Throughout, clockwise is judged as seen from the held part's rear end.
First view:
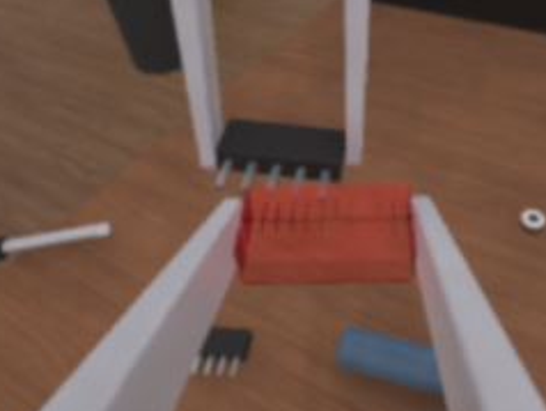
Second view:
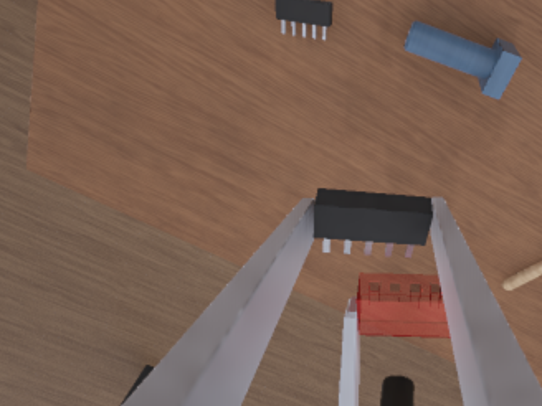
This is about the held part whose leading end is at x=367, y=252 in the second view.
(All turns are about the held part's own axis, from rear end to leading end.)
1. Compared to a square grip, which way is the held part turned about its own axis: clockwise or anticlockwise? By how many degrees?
2 deg anticlockwise
